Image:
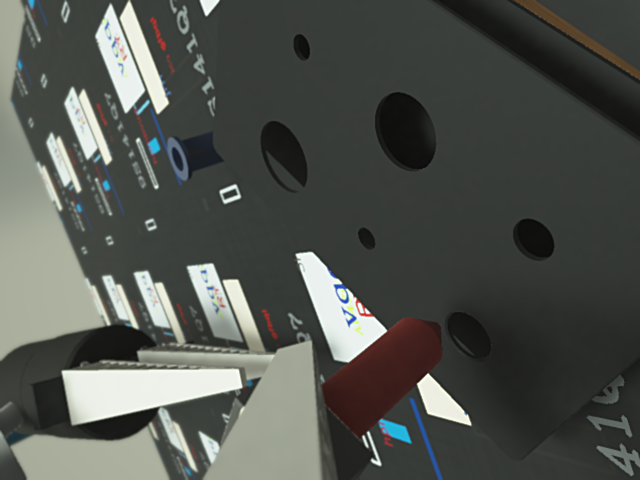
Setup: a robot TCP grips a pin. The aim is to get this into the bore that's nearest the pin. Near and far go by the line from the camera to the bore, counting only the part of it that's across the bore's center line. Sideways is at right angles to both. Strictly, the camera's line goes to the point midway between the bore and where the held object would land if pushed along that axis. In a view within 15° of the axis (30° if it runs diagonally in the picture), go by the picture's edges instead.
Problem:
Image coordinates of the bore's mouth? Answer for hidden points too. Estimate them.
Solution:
(467,336)
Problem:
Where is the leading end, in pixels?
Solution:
(436,326)
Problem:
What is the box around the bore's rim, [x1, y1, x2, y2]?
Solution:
[446, 312, 489, 360]
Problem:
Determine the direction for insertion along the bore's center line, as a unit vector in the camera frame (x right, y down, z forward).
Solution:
[0.75, -0.41, 0.52]
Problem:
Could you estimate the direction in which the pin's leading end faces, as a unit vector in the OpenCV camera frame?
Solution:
[0.66, -0.38, 0.64]
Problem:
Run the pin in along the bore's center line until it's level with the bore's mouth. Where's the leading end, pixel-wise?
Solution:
(458,310)
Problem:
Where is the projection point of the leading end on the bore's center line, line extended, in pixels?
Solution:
(445,353)
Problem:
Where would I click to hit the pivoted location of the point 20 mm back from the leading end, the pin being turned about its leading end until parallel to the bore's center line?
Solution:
(379,368)
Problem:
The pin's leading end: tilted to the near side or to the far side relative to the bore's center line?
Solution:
far side
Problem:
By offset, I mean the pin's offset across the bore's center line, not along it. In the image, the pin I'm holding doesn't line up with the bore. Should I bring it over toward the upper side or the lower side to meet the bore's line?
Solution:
lower
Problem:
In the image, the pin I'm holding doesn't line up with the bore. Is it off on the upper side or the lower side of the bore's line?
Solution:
upper
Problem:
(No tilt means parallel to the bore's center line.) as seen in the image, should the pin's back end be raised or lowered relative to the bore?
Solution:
it should be raised.
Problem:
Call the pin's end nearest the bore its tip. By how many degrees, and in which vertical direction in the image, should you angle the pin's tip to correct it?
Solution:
4° down
